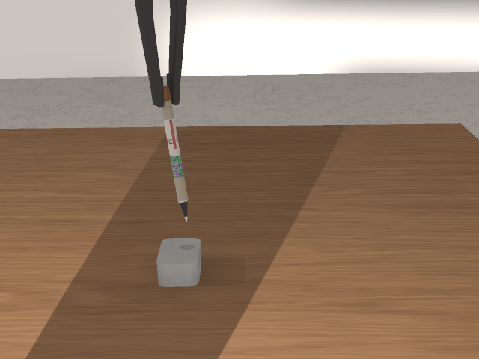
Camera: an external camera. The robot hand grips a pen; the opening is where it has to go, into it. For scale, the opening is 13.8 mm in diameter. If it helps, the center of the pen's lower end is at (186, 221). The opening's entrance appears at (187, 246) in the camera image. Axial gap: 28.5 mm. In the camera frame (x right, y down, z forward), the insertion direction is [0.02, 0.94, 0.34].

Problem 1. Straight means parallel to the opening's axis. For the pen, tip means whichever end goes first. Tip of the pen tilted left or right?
Right

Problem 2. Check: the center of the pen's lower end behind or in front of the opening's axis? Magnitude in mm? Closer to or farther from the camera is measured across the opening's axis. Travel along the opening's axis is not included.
Can't tell exactly from this view: somewhere between 4.0 mm in front and 6.0 mm behind. A closer look or another angle would help.

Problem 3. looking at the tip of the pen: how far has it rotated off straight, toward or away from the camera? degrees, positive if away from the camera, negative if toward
-6.1°
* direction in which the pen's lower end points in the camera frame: [0.14, 0.96, 0.25]
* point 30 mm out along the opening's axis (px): (185, 219)
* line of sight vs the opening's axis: 64.4°
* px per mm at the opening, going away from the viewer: 0.4
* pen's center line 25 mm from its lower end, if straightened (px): (185, 197)
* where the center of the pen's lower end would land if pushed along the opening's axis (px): (188, 247)
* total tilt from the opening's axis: 8.9°
